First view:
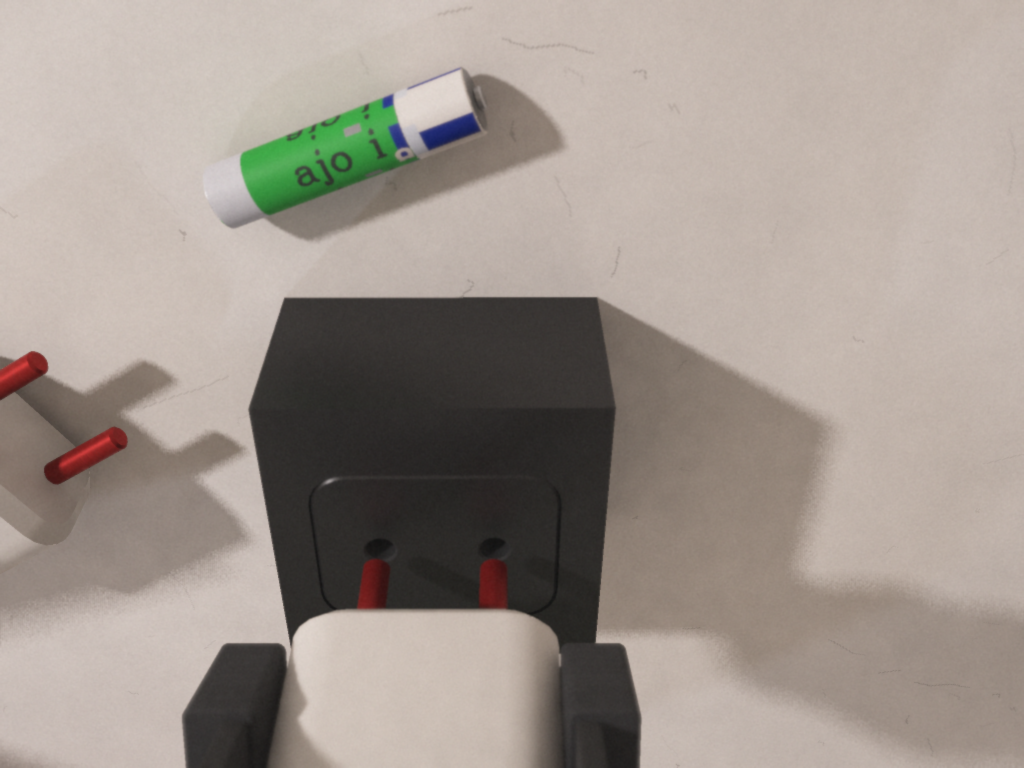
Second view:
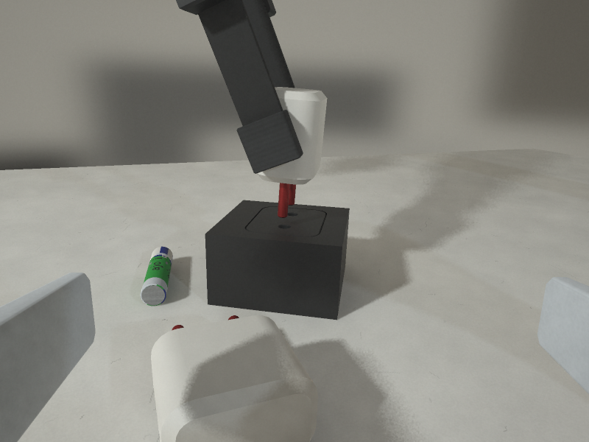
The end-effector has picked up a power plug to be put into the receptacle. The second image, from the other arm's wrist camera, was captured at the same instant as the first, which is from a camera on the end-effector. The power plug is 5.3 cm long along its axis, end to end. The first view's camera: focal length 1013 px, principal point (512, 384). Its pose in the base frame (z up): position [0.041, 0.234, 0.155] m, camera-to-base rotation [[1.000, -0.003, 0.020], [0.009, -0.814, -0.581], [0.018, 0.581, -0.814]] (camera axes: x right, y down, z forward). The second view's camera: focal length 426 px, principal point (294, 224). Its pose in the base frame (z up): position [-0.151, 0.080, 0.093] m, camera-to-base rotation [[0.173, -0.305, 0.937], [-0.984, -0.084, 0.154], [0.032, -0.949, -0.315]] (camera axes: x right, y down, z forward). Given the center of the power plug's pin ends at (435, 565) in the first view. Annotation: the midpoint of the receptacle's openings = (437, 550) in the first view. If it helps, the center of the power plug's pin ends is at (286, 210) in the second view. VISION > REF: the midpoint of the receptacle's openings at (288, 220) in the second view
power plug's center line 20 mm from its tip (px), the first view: (427, 669)
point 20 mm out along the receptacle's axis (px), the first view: (432, 644)
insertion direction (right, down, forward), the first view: [-0.02, -0.58, 0.81]
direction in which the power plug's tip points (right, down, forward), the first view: [0.00, -0.62, 0.78]
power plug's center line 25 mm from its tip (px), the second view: (290, 156)
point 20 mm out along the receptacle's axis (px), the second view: (289, 177)
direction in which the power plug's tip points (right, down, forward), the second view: [-0.08, 0.94, 0.34]
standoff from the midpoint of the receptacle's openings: 4.6 mm
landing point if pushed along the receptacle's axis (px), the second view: (286, 220)
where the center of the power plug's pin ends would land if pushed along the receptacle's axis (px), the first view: (436, 545)

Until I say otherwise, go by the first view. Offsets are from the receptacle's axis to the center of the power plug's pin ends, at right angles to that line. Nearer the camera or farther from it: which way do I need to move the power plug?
Farther from it.

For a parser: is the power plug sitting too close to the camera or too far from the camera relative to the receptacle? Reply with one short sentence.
It is too close to the camera.

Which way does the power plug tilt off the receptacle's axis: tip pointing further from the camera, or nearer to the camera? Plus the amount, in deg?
3° nearer

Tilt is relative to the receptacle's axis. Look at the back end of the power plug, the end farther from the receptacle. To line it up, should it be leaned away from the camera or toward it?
Toward it

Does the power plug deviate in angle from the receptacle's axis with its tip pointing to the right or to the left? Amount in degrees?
1° right

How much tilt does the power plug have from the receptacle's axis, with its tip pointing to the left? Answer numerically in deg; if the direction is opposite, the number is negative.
-1
